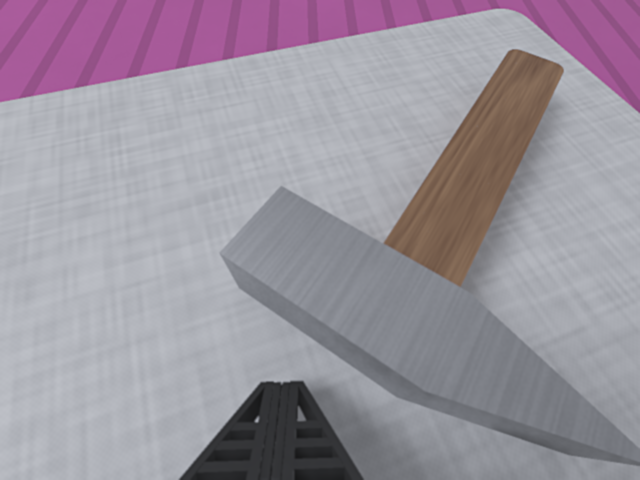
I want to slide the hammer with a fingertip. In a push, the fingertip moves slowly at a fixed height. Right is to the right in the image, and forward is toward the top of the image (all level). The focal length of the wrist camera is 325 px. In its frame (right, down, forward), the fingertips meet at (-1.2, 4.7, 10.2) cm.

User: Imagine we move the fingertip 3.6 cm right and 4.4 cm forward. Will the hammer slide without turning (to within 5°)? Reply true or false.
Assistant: false
